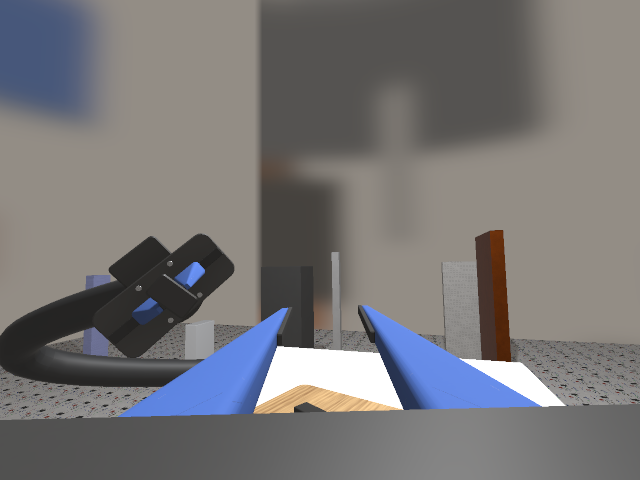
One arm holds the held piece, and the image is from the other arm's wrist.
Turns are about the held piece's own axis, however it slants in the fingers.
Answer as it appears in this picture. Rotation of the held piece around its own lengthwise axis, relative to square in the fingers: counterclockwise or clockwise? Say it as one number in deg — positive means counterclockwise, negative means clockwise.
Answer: 9.5

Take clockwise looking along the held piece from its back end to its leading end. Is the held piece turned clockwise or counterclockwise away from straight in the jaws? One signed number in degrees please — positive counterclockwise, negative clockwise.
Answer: -9.5

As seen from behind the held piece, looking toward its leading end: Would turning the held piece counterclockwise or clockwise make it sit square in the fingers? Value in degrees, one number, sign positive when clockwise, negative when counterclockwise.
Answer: -9.5

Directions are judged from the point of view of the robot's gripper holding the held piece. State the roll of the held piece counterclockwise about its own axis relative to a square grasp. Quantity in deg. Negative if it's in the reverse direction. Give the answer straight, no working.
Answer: -9.5
